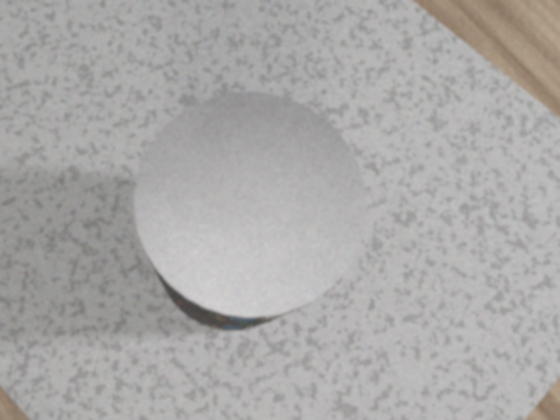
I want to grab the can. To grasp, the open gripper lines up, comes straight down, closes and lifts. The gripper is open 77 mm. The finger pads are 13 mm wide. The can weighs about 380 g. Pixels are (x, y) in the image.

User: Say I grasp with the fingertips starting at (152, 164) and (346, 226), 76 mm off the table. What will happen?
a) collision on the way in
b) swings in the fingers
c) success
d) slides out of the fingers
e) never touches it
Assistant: c
